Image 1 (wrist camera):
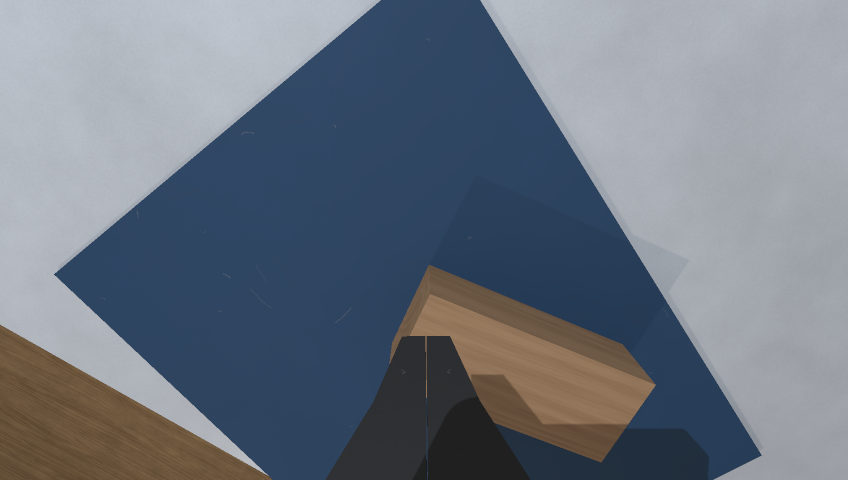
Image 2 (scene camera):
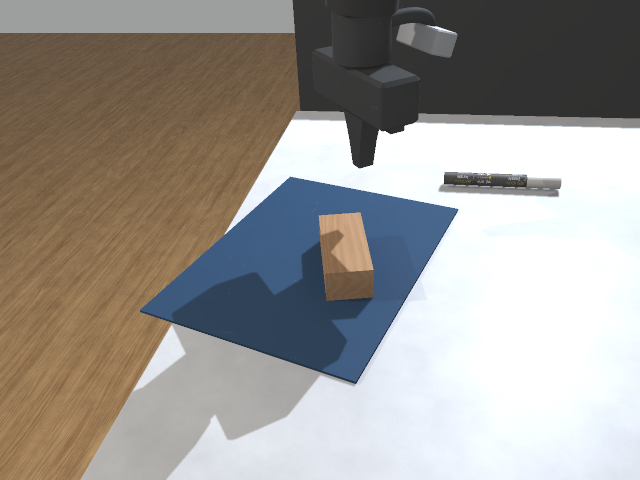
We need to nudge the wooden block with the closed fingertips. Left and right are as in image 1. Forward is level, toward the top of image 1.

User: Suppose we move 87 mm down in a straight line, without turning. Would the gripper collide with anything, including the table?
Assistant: Yes.
